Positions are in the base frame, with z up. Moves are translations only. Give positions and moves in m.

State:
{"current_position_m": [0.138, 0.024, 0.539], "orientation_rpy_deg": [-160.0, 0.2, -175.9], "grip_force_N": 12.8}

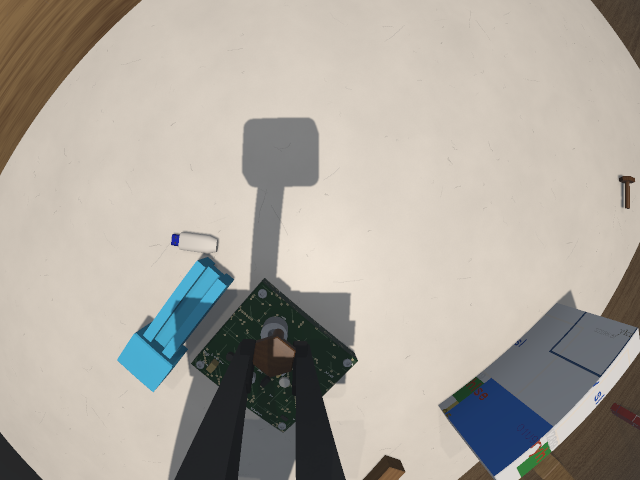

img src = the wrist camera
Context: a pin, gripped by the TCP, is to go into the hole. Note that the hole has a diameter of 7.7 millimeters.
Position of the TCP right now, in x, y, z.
[0.138, 0.024, 0.539]
